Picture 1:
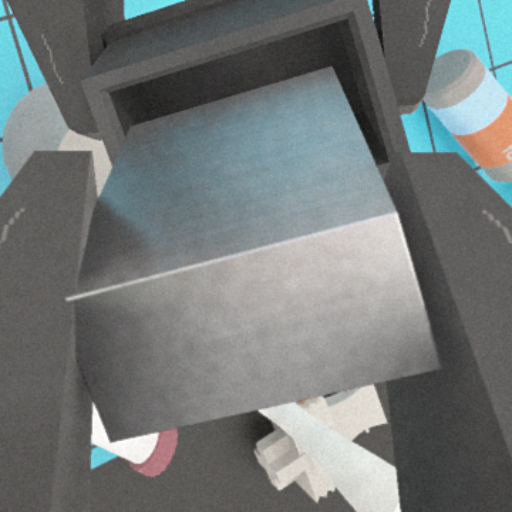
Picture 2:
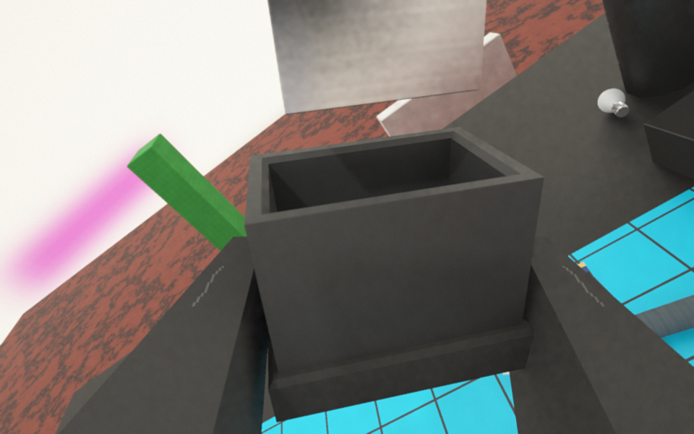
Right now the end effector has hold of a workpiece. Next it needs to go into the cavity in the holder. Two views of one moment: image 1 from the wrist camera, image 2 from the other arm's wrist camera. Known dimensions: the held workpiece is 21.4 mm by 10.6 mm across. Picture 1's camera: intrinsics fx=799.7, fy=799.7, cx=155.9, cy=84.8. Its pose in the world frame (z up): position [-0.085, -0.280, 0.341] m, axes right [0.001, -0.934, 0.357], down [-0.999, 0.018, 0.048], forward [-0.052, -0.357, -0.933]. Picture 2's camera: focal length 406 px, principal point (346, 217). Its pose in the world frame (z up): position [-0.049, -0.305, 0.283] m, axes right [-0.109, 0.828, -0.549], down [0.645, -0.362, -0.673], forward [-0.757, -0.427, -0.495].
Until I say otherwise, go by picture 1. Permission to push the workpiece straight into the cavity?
Yes. It's lined up and straight, so push it straight in.
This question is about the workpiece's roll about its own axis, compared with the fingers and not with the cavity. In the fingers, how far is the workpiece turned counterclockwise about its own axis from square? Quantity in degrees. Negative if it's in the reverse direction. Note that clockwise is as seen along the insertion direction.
19
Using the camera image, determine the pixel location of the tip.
(244, 143)
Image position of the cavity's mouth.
(248, 129)
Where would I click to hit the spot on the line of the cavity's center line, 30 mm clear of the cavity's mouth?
(249, 247)
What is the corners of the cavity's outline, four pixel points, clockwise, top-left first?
(107, 94), (348, 19), (390, 164), (156, 228)
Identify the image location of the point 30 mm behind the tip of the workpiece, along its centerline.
(244, 292)
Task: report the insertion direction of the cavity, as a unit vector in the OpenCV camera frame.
[0.11, -0.26, 0.96]
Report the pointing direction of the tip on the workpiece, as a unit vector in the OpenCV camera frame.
[0.11, -0.26, 0.96]
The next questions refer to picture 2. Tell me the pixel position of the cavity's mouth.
(375, 164)
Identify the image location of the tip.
(374, 93)
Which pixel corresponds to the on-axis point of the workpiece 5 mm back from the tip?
(371, 47)
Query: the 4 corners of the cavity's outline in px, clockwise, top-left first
(267, 158), (450, 133), (511, 172), (268, 210)
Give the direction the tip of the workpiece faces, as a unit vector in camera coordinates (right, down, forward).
[0.09, 0.88, 0.46]
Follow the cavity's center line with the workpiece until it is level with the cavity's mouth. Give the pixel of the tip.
(378, 169)
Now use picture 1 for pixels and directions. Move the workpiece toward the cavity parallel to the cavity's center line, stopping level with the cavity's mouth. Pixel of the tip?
(244, 116)
